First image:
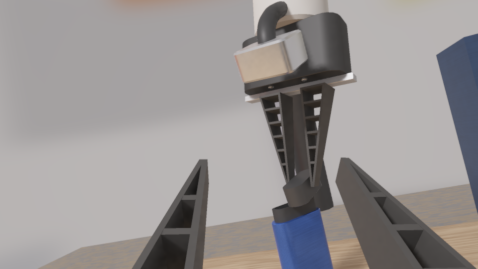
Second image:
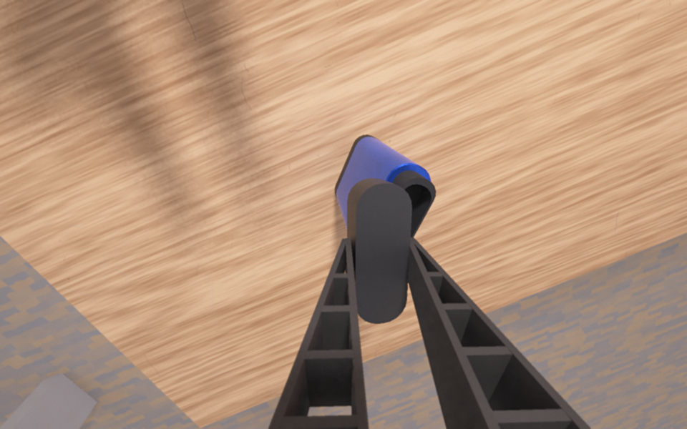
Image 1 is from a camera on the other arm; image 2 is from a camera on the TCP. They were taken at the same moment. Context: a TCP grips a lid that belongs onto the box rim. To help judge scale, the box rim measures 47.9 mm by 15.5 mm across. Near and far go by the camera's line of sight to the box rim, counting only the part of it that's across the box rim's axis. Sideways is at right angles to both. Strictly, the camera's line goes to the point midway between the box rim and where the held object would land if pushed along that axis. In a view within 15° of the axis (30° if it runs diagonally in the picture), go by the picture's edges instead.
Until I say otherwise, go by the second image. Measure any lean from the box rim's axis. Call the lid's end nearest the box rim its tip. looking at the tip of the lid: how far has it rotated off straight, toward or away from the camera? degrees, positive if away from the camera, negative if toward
+7°
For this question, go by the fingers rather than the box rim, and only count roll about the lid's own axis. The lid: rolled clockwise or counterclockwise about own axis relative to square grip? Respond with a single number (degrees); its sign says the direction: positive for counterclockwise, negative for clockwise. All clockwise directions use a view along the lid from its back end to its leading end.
0
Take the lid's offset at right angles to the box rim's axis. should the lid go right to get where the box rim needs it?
yes
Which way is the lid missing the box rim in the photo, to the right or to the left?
It's missing it to the left.
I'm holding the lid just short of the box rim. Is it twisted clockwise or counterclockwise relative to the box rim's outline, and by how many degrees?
Counterclockwise, 22 degrees.
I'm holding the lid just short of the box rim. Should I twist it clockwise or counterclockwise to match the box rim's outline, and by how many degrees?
Clockwise, 22 degrees.
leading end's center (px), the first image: (305, 195)
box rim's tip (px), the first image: (293, 202)
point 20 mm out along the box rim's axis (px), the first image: (288, 182)
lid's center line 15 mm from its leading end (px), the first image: (300, 180)
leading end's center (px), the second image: (370, 242)
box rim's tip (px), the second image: (399, 230)
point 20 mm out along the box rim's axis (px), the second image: (415, 253)
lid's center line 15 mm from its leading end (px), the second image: (381, 255)
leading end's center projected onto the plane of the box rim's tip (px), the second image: (367, 235)
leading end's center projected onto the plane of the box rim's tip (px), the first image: (307, 201)
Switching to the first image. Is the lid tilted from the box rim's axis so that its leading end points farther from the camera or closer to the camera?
farther
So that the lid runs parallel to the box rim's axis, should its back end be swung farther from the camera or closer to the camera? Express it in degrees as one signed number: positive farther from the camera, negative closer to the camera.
8
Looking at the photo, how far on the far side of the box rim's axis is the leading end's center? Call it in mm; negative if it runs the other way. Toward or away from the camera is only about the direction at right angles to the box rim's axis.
-4.2
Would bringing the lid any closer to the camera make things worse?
Yes
